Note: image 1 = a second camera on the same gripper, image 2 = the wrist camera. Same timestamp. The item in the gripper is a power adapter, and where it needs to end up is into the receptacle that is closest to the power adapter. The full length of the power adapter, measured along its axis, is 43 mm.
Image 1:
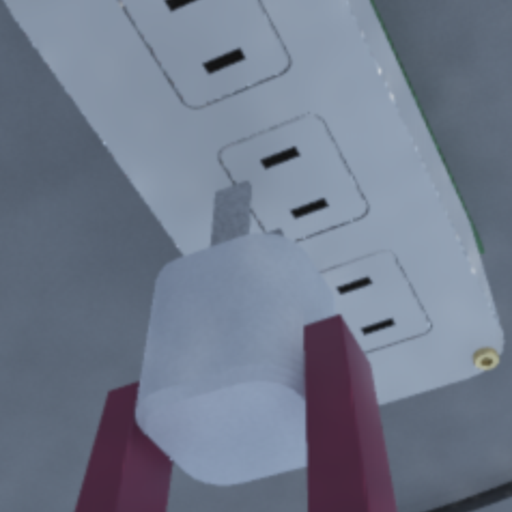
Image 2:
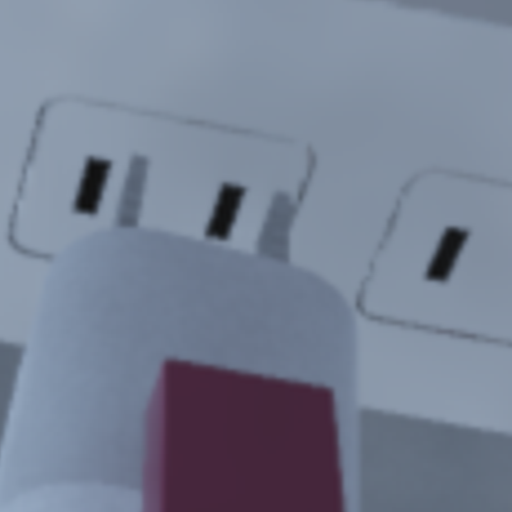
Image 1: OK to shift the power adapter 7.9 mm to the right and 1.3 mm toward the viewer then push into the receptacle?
Not yet. Swing the power adapter's tail end 5 deg toward the viewer, pivoting on its tip. Then make that move, and push it straight in.
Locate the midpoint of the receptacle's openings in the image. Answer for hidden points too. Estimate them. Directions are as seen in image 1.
x=295, y=183
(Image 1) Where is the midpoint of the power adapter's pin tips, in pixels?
x=250, y=211
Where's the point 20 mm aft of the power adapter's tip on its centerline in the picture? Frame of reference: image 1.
x=246, y=300
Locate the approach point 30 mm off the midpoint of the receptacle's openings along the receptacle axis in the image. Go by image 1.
x=296, y=301
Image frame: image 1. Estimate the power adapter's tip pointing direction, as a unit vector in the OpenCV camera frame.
[-0.01, -0.61, 0.79]
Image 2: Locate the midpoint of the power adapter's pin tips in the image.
x=204, y=197
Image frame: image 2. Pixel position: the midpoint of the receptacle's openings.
x=158, y=199
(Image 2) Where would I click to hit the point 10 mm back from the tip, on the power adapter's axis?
x=193, y=279
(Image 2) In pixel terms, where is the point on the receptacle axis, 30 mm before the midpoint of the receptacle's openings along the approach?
x=147, y=475
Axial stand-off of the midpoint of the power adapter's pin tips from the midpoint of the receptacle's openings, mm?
6.8 mm
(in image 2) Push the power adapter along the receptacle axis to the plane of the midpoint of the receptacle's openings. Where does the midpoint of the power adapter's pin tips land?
x=204, y=144
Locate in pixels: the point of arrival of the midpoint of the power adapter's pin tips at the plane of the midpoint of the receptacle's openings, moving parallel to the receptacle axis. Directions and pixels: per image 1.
x=251, y=188
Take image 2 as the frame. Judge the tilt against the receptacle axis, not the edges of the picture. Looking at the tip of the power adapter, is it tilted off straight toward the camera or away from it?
Away
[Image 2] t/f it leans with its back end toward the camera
true
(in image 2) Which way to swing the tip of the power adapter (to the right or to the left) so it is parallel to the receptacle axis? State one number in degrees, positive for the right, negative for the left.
-4
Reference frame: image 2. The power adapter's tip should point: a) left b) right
a
